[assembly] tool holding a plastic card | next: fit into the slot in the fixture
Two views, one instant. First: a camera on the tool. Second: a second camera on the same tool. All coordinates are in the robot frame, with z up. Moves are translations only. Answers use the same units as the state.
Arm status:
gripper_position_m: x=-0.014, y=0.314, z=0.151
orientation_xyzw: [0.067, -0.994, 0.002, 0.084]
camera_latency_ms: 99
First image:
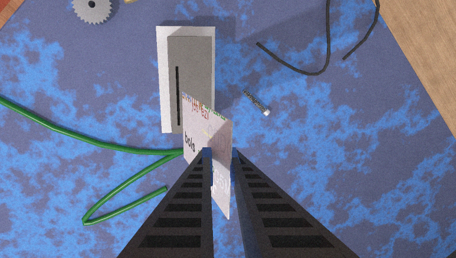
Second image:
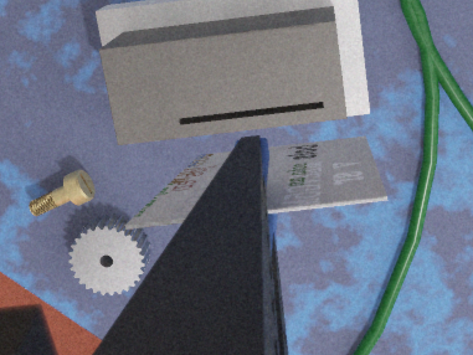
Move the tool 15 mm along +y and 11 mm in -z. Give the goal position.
x=-0.014, y=0.329, z=0.140
